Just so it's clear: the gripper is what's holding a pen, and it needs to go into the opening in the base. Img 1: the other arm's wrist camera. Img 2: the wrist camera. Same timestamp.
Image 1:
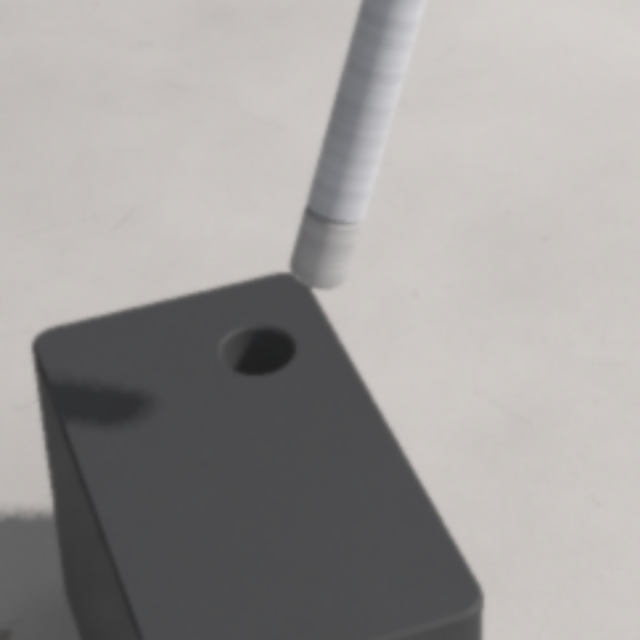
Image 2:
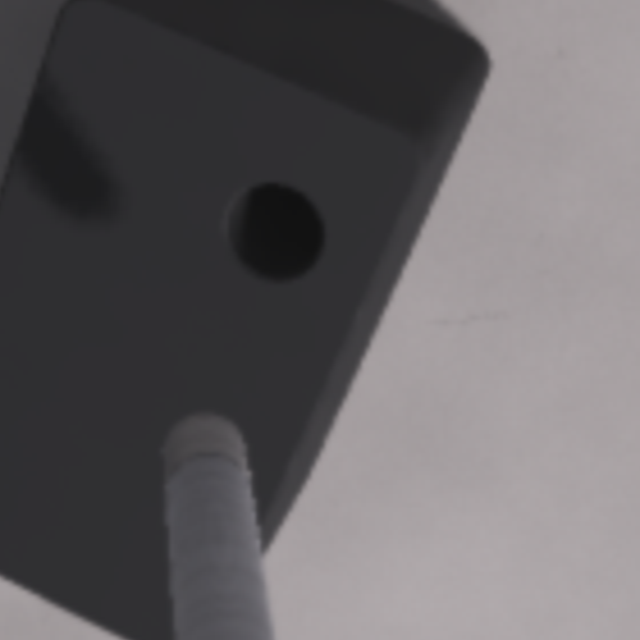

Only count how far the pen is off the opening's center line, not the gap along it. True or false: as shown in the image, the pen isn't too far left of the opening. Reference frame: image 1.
True
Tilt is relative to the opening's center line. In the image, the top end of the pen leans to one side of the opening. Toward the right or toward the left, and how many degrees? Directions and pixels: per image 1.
Toward the right, 16°
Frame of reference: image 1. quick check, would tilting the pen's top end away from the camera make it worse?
yes
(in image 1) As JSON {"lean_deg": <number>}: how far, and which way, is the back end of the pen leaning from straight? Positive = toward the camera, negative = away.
{"lean_deg": -12}
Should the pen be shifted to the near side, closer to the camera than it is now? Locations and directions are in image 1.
No
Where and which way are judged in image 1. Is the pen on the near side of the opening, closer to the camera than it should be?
Yes
